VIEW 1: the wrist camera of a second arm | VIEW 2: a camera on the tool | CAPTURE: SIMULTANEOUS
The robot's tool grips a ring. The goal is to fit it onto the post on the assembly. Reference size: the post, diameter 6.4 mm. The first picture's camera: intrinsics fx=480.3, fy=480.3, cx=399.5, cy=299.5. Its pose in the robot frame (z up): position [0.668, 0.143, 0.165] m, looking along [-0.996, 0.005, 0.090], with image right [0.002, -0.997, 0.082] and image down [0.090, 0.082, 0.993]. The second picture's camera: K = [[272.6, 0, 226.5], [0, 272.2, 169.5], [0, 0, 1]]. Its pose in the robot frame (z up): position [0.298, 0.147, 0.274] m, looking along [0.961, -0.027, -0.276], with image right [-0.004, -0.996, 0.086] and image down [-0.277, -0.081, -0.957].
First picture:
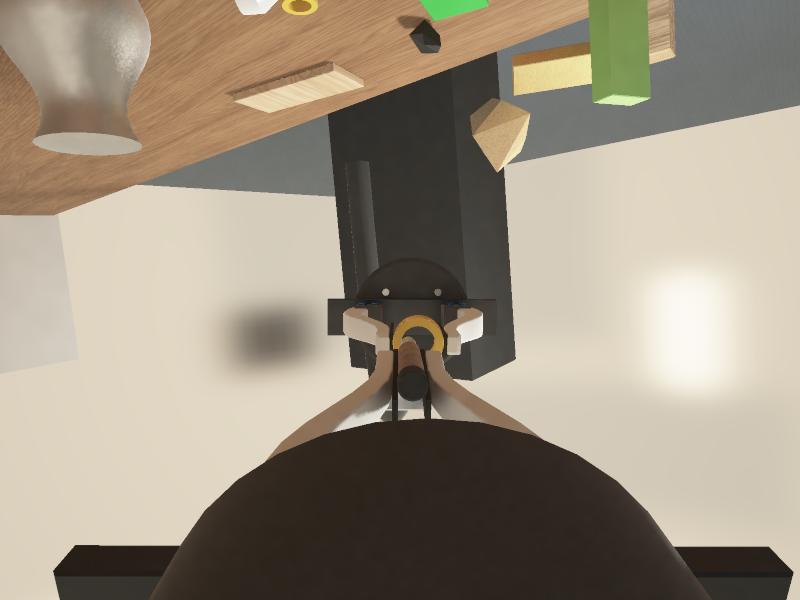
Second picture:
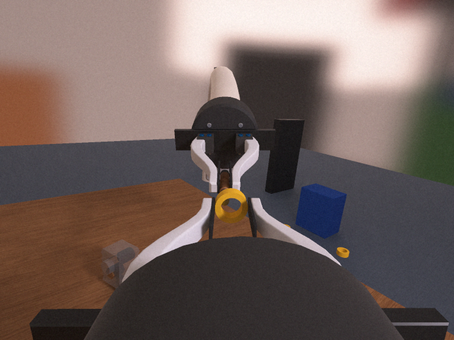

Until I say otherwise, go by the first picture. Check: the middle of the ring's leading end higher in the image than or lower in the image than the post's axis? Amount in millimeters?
0 mm

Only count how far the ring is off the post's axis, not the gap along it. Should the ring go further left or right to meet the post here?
left

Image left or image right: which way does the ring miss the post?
Image right
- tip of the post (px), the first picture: [408, 344]
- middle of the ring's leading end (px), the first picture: [418, 342]
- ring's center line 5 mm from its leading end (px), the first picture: [418, 340]
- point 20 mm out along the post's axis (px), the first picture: [407, 336]
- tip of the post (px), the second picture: [224, 201]
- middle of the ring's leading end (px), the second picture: [230, 202]
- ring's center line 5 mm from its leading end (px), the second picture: [231, 205]
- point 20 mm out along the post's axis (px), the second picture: [224, 213]
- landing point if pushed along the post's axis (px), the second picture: [230, 201]
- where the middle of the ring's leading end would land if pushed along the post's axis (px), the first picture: [418, 344]
